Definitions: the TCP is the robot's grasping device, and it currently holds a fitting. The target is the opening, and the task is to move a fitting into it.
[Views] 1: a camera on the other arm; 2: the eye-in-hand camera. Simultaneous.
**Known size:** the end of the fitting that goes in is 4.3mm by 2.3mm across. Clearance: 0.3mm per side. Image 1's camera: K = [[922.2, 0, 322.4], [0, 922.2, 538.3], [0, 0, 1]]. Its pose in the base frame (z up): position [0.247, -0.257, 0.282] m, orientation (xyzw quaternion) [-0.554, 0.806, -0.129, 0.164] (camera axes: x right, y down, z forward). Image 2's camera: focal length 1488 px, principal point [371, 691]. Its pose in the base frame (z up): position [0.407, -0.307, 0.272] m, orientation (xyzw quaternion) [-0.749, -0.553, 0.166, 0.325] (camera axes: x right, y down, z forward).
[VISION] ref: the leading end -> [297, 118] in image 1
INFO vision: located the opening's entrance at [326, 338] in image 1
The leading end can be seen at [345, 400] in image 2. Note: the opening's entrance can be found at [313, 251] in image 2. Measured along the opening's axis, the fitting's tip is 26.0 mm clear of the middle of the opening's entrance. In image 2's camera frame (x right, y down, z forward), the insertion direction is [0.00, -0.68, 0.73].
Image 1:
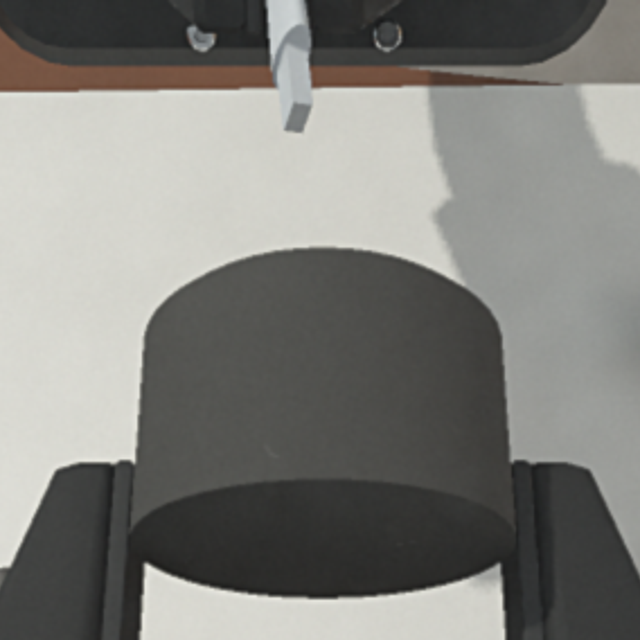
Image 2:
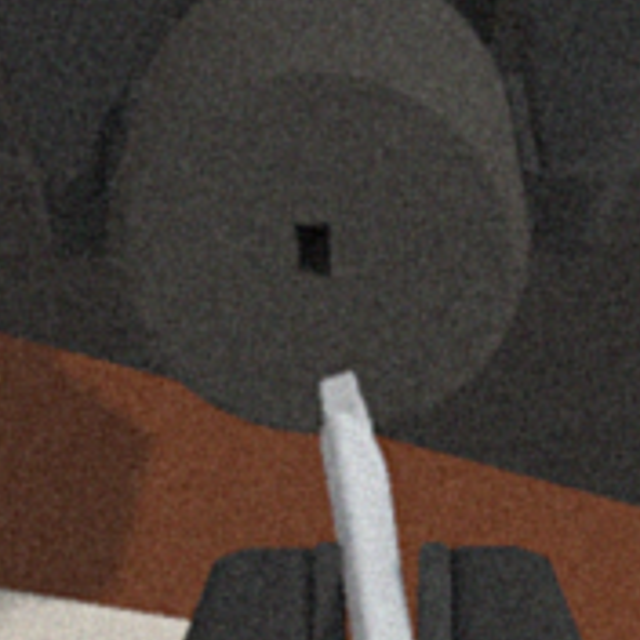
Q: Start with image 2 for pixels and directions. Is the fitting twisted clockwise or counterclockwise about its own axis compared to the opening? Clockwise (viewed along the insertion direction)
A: counterclockwise
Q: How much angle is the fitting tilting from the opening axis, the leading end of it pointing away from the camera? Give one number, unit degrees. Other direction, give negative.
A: 0
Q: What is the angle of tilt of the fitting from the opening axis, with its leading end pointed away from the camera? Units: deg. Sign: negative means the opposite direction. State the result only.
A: 0
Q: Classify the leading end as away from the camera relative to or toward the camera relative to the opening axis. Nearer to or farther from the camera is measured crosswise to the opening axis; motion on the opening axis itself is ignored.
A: toward
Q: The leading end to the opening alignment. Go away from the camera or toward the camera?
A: away
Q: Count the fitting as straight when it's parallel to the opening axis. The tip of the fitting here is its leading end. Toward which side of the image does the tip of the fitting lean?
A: Left
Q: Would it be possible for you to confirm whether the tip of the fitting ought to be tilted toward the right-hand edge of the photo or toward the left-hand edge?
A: It ought to be tilted toward the right-hand edge.
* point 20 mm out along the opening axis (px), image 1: [326, 175]
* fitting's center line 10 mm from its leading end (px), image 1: [289, 47]
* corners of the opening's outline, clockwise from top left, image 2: [294, 224], [329, 223], [330, 278], [297, 278]
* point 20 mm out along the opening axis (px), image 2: [304, 376]
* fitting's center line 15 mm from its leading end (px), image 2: [365, 529]
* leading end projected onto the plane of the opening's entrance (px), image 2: [349, 232]
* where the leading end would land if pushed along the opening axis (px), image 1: [295, 329]
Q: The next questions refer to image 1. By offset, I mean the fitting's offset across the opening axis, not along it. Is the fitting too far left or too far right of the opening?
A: left
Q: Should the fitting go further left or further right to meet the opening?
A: right
